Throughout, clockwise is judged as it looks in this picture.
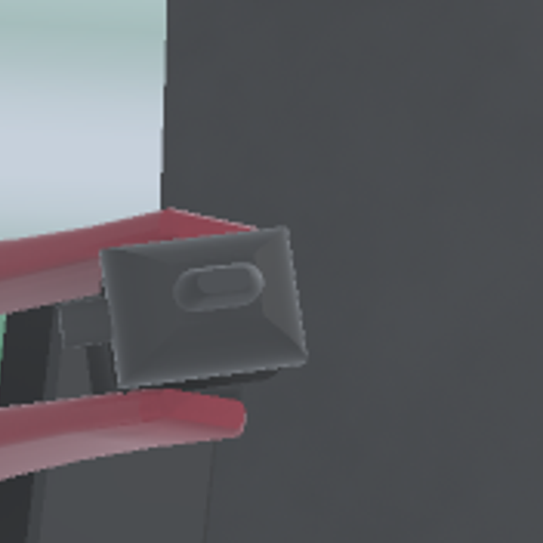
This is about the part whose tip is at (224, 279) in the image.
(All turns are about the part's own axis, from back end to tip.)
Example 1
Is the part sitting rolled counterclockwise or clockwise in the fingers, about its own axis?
Counterclockwise
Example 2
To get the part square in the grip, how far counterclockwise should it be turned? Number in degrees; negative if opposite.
-14
